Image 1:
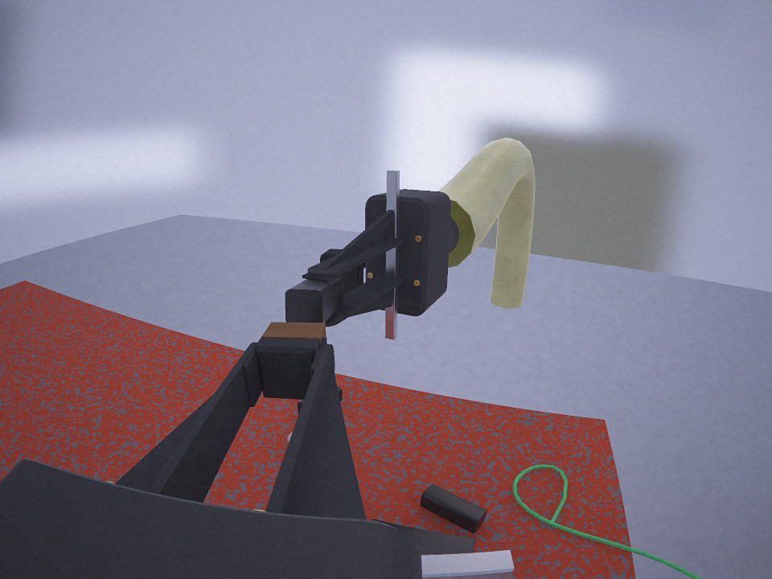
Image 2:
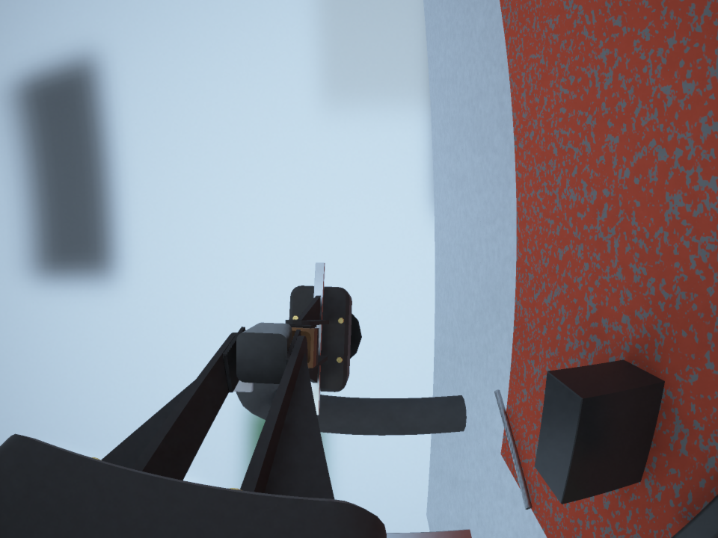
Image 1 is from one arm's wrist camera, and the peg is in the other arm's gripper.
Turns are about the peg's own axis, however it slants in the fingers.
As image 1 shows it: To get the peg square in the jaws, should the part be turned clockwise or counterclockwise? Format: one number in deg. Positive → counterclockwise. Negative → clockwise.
-0.3

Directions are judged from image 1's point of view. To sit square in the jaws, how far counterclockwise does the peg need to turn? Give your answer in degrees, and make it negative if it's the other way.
-0.3
